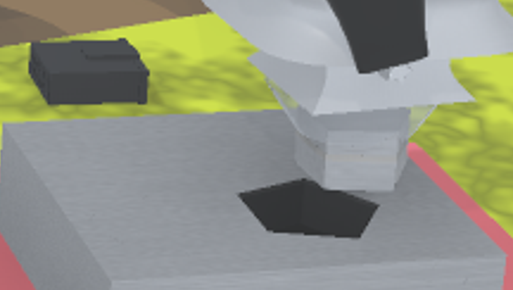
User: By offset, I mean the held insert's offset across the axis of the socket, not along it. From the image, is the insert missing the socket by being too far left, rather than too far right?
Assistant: No

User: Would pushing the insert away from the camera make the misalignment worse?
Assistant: Yes
